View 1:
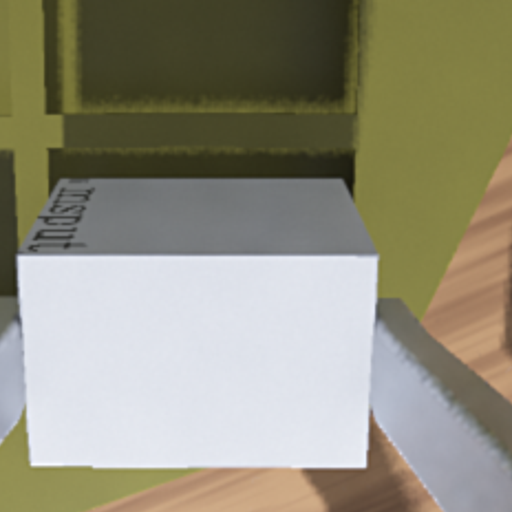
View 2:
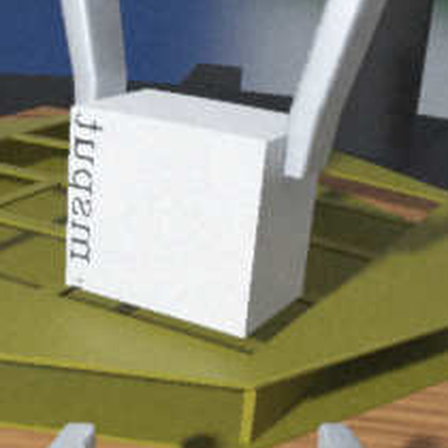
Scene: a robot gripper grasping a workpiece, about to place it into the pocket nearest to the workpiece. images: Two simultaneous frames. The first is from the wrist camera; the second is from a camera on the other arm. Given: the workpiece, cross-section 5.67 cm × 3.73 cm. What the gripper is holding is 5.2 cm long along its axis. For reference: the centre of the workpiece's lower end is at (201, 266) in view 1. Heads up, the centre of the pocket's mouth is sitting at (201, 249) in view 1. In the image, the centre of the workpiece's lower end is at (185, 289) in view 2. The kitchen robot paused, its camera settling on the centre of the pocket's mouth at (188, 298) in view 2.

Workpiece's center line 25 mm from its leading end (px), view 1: (199, 308)
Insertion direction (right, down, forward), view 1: [0.00, -0.36, 0.93]
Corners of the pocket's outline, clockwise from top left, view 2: (56, 294), (138, 253), (316, 303), (251, 355)
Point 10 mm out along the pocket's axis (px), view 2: (190, 266)
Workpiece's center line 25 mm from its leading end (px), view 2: (191, 206)
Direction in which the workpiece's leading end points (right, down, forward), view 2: [-0.09, 0.84, 0.53]
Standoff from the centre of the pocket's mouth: 4 mm
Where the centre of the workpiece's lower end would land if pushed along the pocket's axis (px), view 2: (184, 300)
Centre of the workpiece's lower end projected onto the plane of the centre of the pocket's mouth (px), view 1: (201, 261)
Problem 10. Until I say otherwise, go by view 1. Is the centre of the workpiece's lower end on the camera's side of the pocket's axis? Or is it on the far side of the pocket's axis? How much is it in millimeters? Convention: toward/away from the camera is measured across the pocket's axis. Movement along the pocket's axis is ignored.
3 mm to the far side
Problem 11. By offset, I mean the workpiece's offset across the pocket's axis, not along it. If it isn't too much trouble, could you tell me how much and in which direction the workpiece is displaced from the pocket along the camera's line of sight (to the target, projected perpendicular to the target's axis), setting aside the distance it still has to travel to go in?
3 mm away from the camera
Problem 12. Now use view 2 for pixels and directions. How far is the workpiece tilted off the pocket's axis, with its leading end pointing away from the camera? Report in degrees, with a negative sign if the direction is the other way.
0
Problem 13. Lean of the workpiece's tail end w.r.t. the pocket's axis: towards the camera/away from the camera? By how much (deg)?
0°
